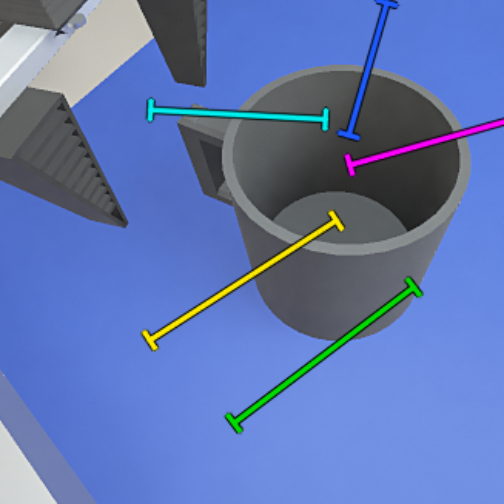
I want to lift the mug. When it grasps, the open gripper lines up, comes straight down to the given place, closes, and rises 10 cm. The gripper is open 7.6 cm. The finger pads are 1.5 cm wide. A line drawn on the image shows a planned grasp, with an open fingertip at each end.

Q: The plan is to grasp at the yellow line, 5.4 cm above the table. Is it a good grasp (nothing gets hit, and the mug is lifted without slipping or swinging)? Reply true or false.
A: true
